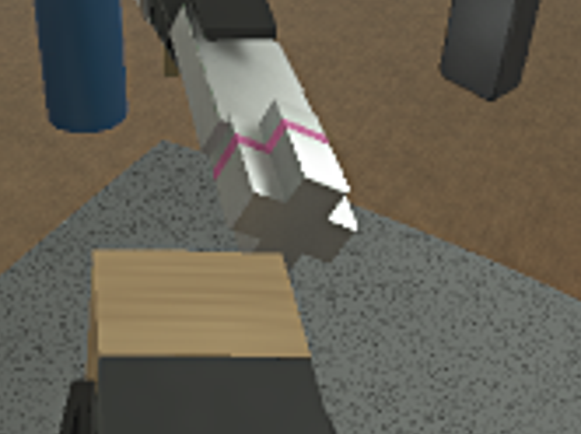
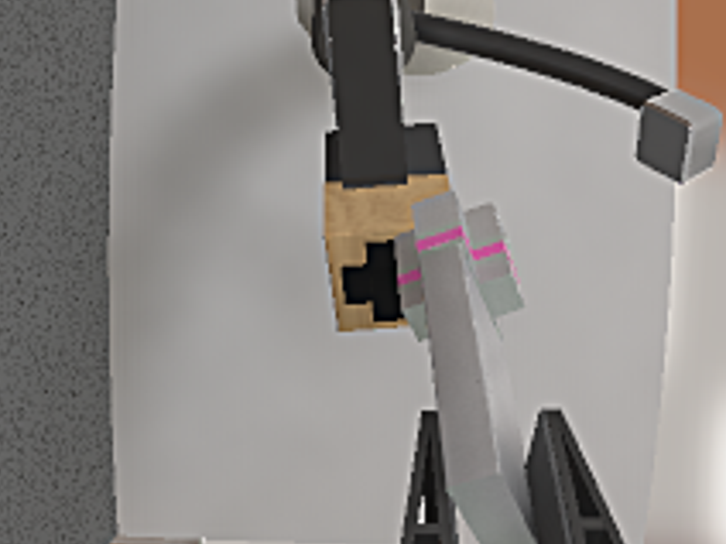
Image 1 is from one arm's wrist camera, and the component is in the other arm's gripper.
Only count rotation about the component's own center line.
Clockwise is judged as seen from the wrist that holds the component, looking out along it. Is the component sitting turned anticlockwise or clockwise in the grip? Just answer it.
anticlockwise
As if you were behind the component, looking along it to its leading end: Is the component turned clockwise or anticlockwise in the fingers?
anticlockwise
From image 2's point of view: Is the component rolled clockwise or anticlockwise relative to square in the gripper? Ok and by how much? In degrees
anticlockwise, 24.0°
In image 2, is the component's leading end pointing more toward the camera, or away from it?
away
